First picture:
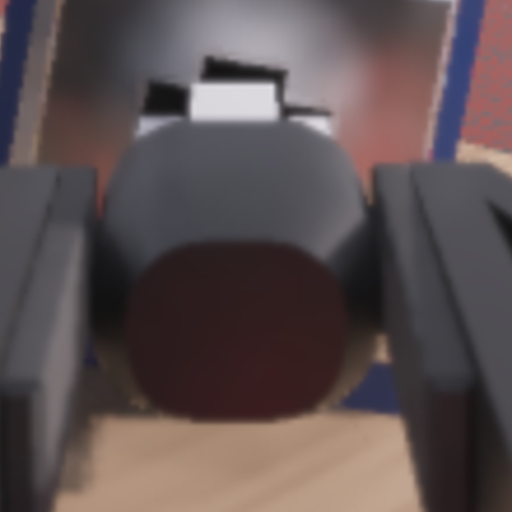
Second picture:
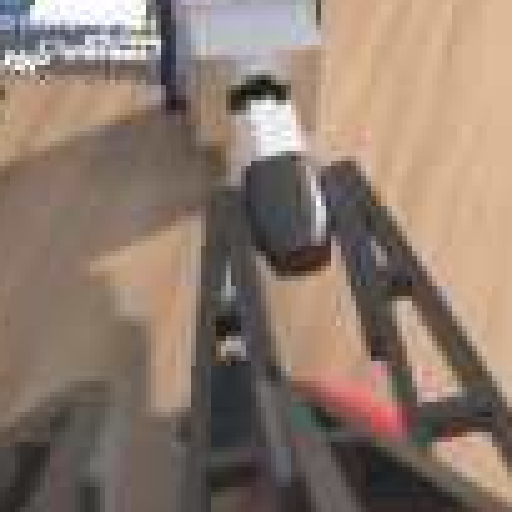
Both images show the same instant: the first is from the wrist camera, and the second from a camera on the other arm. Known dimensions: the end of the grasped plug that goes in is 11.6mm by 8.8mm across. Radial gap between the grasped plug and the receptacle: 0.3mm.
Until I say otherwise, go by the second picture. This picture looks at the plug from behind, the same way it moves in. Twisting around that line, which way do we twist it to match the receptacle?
Clockwise.
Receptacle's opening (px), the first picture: [231, 148]
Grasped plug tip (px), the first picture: [234, 169]
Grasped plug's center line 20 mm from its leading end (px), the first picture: [235, 249]
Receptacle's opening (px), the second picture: [258, 97]
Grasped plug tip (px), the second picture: [264, 118]
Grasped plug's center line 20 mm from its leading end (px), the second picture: [284, 194]
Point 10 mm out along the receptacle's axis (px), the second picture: [267, 132]
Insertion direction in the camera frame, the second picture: [-0.15, -0.80, 0.59]
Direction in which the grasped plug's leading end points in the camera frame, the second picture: [-0.15, -0.80, 0.59]
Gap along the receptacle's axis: 6.3 mm
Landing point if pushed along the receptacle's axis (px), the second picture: [259, 96]
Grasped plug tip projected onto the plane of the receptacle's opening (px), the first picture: [233, 148]
